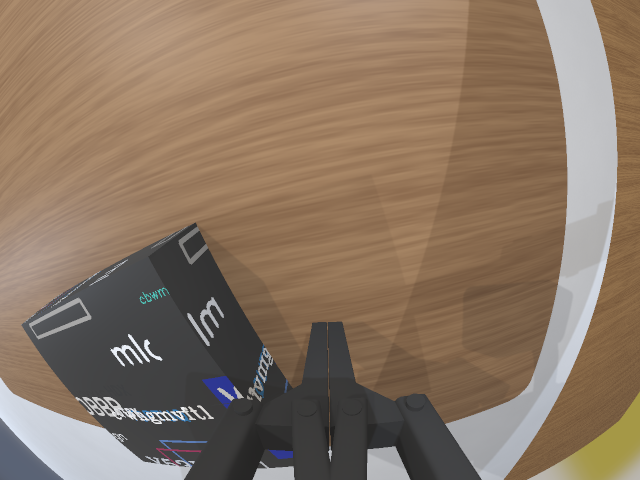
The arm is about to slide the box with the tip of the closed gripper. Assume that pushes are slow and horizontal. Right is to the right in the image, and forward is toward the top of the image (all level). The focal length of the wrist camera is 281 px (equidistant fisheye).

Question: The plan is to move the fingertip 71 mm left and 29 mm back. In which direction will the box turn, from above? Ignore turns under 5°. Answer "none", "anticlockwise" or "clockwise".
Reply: none
